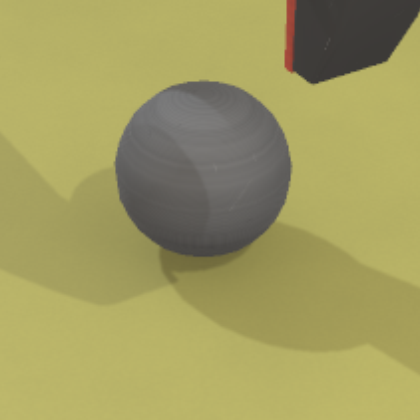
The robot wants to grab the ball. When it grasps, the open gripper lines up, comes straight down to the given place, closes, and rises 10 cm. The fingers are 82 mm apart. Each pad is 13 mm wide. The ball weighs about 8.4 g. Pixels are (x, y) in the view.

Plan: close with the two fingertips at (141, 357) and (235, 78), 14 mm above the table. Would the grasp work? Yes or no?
Yes
